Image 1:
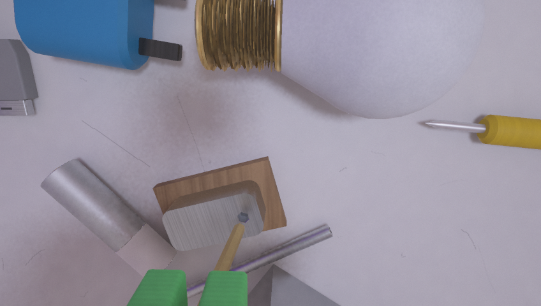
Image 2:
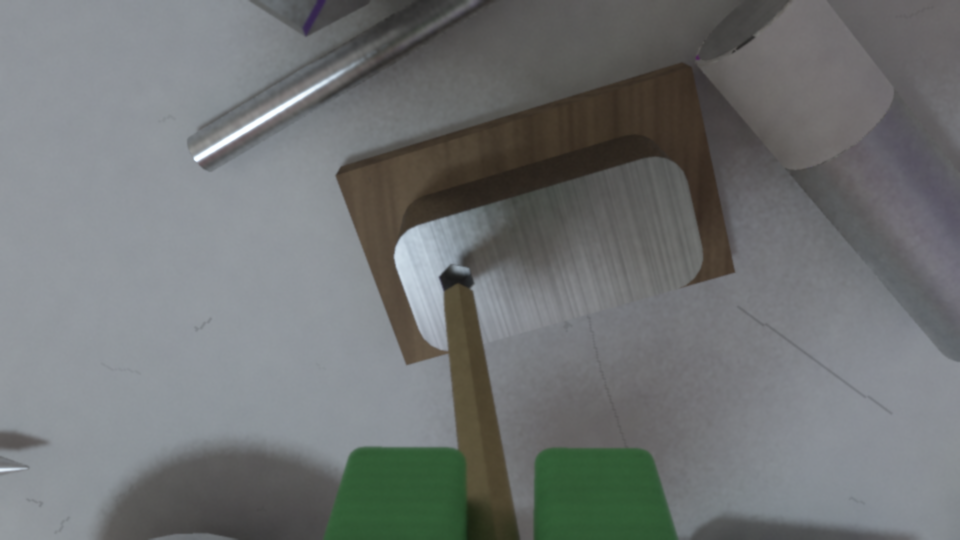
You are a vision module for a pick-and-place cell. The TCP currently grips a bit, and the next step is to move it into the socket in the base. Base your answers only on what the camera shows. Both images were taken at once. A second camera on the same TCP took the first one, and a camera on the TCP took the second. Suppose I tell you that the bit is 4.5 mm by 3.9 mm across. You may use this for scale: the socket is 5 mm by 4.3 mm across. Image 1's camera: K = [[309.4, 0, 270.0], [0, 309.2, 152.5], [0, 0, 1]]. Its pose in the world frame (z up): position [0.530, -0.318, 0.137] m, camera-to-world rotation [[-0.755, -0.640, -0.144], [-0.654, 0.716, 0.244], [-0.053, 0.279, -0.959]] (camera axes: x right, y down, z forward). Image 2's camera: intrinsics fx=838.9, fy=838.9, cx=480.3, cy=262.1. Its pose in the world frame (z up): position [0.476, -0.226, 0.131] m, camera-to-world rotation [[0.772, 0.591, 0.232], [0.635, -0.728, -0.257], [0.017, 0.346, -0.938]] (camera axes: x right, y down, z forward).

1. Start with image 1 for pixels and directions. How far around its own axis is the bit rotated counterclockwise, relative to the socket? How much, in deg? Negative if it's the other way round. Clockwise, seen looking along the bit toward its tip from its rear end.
-16
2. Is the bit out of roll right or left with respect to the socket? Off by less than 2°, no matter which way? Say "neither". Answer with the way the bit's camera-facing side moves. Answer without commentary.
right
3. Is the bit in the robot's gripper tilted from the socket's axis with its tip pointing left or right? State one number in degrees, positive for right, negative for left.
4
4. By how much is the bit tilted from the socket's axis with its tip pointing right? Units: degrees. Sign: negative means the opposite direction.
4
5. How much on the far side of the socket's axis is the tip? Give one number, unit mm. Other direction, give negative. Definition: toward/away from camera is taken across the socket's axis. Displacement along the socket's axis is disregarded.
0
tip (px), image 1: [239, 227]
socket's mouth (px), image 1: [243, 217]
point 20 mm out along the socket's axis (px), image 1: [235, 244]
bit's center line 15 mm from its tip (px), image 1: [230, 249]
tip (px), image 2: [458, 298]
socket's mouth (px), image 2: [456, 280]
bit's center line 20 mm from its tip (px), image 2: [468, 370]
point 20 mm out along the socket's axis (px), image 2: [455, 342]
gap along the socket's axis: 8 mm
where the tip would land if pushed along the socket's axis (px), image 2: [458, 277]
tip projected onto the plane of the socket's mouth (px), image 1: [242, 218]
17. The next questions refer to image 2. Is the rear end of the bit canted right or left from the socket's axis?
right
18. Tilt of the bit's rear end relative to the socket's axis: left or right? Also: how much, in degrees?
4° right
